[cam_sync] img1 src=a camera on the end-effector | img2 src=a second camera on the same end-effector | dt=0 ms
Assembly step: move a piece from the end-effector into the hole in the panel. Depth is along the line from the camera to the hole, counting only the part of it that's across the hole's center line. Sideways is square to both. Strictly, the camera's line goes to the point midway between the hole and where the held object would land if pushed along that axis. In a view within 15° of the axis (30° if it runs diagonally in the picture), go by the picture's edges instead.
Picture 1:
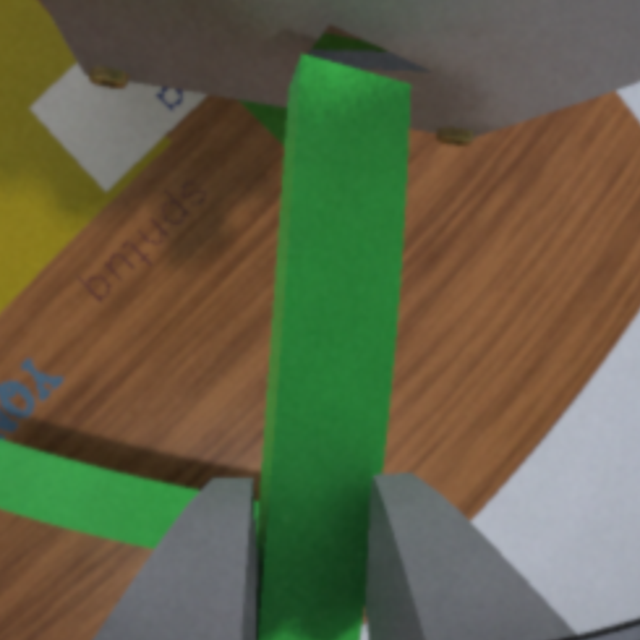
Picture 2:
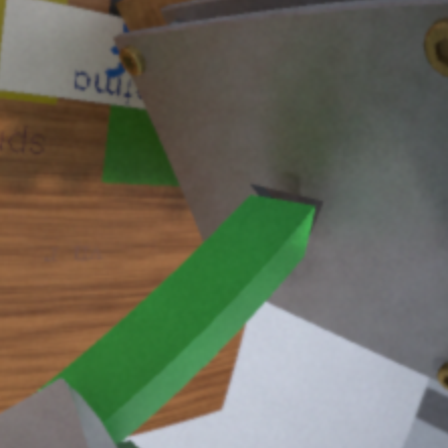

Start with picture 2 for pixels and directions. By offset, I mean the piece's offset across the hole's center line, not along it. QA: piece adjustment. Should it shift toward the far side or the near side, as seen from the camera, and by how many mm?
Far side, 4.7 mm
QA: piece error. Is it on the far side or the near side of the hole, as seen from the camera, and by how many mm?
Near side, 4.7 mm
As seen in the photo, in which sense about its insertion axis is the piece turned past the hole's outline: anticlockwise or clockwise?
anticlockwise
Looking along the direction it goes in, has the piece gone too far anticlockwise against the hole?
Yes
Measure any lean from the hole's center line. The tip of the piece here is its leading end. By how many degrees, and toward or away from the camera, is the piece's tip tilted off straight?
3 degrees, toward the camera.
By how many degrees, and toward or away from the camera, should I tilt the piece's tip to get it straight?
3 degrees, away from the camera.
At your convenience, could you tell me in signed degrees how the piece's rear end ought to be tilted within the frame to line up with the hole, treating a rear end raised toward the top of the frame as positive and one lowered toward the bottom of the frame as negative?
+2°
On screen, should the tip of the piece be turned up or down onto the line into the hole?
down
